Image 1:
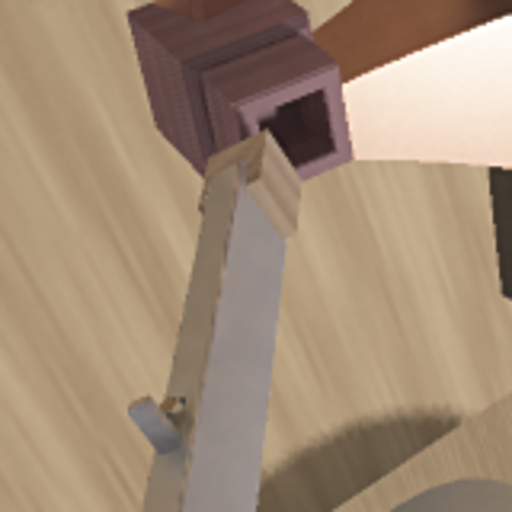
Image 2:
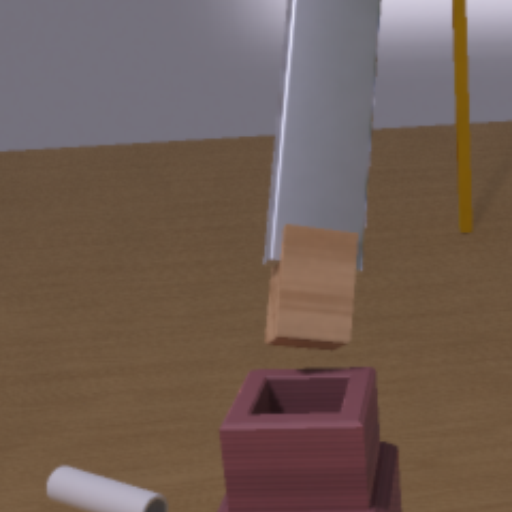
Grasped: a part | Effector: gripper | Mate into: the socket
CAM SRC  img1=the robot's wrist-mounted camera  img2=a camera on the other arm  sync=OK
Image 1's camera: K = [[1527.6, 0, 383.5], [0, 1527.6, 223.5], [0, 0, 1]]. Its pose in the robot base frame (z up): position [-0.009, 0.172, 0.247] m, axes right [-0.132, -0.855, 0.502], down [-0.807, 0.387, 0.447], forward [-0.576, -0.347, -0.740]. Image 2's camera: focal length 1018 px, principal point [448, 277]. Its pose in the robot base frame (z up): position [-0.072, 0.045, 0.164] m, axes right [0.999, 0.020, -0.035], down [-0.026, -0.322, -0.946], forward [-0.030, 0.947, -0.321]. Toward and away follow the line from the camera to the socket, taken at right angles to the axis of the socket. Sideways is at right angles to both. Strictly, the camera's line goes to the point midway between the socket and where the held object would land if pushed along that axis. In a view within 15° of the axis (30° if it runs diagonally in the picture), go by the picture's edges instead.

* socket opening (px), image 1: [297, 134]
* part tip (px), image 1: [256, 167]
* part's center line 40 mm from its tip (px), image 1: [213, 432]
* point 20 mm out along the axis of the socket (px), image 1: [399, 225]
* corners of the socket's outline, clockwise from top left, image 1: [257, 115], [324, 88], [335, 151], [270, 178]
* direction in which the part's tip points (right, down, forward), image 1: [0.01, -0.52, 0.85]
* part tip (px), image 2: [306, 343]
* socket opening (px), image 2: [301, 393]
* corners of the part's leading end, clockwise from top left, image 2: [264, 344], [276, 336], [350, 343], [334, 350]
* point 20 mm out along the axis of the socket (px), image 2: [282, 162]
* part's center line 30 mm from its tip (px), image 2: [331, 32]
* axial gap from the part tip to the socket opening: 2.2 mm
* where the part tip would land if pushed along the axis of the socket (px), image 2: [308, 366]
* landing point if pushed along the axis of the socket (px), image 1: [246, 158]
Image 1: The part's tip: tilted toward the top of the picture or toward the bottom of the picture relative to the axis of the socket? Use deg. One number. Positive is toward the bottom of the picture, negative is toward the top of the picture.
-23
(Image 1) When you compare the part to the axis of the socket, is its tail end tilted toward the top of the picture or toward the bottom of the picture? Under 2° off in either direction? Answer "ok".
down
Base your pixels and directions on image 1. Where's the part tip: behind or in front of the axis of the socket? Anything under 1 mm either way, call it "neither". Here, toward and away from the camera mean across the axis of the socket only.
in front
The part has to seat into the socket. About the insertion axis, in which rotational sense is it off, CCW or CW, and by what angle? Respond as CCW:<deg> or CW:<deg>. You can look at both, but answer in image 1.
CCW:20
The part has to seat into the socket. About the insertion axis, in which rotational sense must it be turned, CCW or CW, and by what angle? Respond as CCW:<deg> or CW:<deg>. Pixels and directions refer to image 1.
CW:20
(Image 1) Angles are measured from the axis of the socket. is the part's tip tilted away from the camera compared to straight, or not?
yes
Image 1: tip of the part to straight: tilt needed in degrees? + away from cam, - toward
-19°
